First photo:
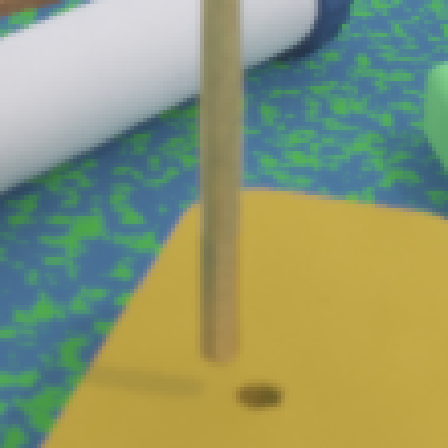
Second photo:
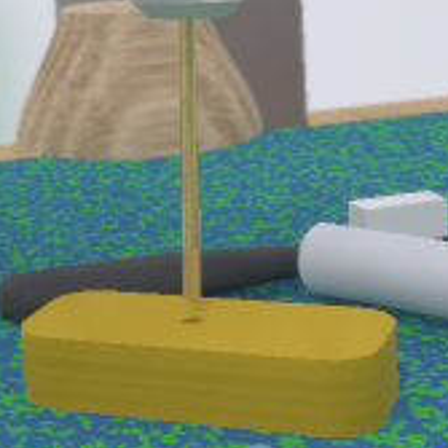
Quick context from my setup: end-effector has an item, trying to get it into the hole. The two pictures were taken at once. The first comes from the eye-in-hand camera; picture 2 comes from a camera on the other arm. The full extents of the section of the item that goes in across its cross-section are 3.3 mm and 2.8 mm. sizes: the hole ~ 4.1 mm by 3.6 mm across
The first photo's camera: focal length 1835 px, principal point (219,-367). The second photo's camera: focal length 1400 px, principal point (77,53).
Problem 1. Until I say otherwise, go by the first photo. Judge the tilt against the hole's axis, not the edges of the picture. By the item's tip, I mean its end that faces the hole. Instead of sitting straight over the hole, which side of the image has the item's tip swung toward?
Right
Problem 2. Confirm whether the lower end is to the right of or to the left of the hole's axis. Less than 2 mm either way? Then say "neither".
Left
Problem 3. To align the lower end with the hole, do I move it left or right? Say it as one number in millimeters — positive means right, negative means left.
3.1
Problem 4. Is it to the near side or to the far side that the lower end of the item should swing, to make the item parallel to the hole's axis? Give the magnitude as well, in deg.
2 deg to the far side
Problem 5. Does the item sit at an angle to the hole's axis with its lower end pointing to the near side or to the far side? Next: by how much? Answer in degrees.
2 deg to the near side
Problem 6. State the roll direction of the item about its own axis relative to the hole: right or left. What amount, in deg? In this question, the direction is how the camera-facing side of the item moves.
Hard to tell from this view: probably between 26 deg left and 11 deg right. A closer look or another angle would help.
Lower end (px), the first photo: (220,356)
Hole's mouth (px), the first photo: (258,393)
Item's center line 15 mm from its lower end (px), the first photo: (220,168)
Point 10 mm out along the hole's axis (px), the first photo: (265,271)
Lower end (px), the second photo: (192,299)
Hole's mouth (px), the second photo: (191,319)
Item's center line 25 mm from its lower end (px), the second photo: (189,167)
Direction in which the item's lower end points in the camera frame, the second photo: [0.03, 1.00, 0.09]
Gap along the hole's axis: 2.9 mm
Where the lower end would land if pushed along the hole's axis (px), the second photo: (193,314)
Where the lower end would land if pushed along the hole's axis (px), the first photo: (218,391)
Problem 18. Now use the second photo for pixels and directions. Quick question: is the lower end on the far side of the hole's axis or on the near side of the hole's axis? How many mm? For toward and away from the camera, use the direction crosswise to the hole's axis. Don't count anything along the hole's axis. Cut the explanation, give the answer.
3.1 mm to the far side
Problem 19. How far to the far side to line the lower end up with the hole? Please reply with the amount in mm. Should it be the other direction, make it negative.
-3.1
